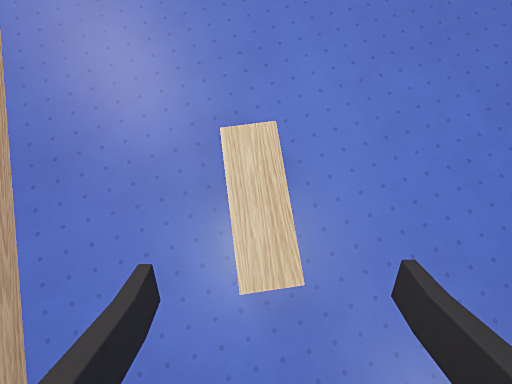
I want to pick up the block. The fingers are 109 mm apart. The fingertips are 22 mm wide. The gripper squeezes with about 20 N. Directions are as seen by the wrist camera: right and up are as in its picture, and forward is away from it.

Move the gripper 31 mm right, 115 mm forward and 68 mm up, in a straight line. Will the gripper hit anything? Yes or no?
Yes
